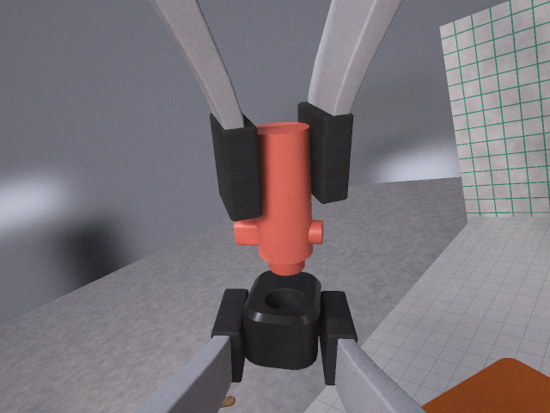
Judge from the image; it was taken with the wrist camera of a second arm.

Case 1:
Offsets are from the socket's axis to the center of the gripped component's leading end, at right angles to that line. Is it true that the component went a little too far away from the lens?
Yes
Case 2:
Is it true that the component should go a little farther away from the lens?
No
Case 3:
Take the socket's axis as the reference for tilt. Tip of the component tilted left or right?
Right
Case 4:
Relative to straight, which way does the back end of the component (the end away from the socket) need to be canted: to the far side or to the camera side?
Far side
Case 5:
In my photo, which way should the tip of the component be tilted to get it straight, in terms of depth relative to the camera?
Toward the camera
